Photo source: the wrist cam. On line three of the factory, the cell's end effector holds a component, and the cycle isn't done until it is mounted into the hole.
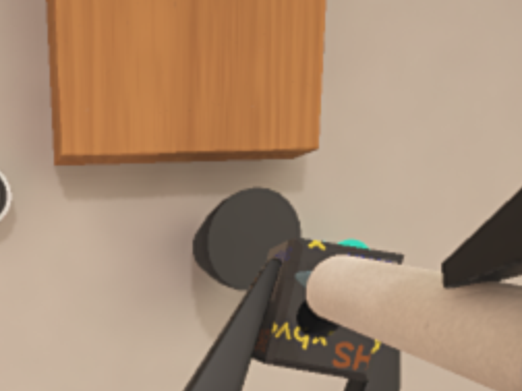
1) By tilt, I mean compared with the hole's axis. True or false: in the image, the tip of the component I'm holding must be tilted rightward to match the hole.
True
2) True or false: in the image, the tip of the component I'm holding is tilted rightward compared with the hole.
False
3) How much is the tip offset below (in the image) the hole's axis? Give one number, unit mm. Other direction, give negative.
-9.3
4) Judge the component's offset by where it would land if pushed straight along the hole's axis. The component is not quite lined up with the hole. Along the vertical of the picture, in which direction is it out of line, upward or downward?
Upward
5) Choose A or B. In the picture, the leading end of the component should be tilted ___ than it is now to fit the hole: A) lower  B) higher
A
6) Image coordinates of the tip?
[298, 276]
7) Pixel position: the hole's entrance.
[319, 316]
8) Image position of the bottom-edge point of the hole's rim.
[317, 338]
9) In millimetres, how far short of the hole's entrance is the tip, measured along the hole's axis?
Hard to tell when looking along the axis: roughly 0 to 18 mm. A side view would help.
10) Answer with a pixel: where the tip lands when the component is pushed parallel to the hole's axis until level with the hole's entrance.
[286, 278]
